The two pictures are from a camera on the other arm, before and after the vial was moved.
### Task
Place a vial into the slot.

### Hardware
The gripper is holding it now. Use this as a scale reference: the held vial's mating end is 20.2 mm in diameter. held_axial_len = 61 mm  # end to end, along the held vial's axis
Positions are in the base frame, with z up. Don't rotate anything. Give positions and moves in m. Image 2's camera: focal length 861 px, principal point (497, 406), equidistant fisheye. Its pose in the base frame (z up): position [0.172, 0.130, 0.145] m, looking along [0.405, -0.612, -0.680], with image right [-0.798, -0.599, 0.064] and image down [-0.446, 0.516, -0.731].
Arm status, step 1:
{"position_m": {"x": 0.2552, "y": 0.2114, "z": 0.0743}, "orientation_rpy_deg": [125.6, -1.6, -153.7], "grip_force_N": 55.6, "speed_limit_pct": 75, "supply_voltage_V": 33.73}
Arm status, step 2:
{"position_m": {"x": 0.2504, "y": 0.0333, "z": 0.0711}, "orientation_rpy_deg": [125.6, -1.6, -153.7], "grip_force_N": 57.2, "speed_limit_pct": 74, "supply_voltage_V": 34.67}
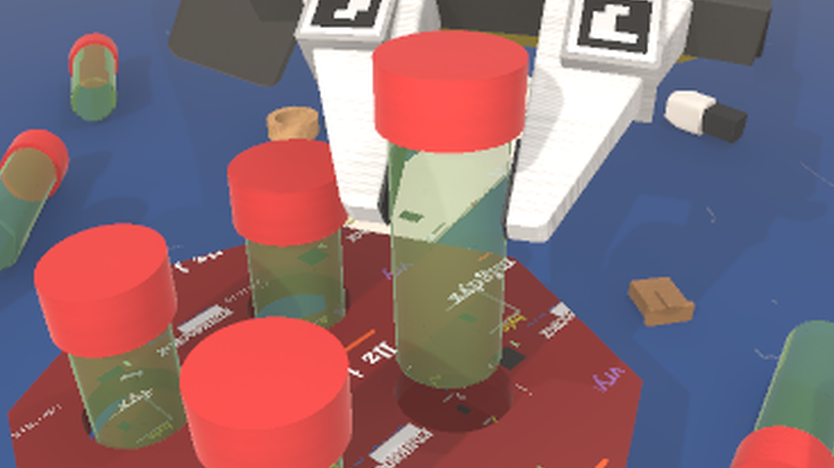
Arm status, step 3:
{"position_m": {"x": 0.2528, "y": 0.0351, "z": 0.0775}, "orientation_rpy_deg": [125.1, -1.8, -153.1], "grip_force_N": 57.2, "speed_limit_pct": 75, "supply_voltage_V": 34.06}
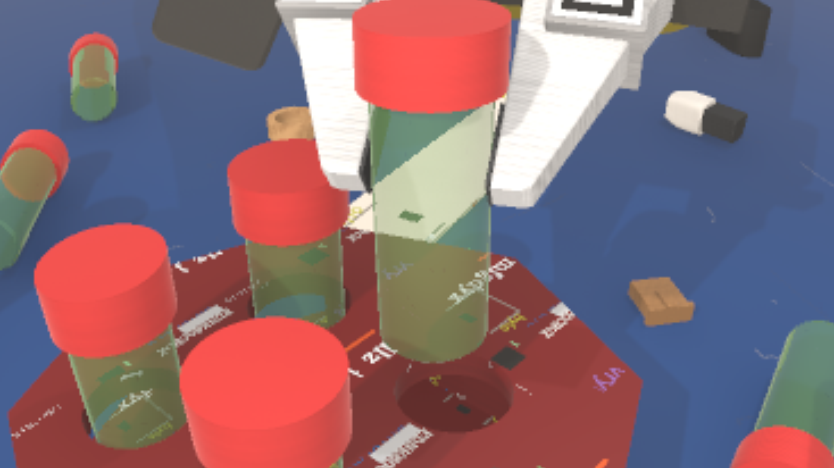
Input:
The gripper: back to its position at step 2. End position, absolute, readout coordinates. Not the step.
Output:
{"x": 0.2504, "y": 0.0333, "z": 0.0711}
